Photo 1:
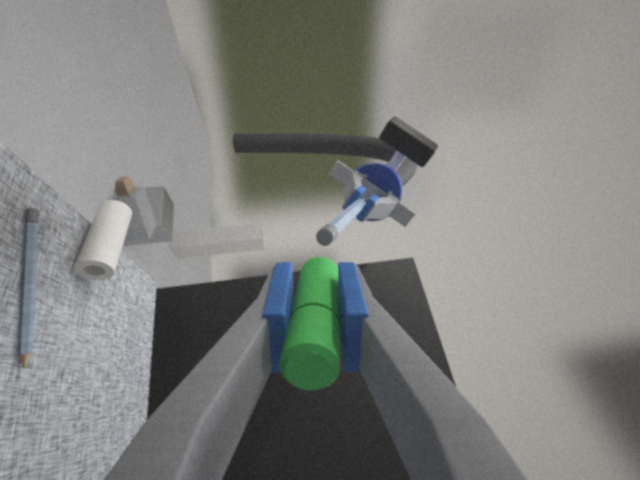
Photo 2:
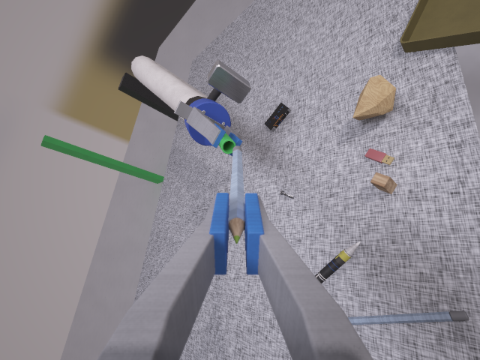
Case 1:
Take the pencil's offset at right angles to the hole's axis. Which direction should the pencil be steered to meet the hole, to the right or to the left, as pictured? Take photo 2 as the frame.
It should be steered to the left.

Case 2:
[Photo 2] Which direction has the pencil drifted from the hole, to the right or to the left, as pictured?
It has drifted to the right.

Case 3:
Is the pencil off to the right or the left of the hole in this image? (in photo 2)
The right

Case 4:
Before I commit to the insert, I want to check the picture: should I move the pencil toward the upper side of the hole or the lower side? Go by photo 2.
Move it toward the lower side in the picture.

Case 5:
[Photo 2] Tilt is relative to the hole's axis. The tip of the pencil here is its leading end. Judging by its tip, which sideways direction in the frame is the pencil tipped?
Right

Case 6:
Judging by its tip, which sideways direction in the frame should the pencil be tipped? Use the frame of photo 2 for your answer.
Left

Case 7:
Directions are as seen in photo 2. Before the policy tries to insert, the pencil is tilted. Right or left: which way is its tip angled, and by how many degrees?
Right, 15 degrees
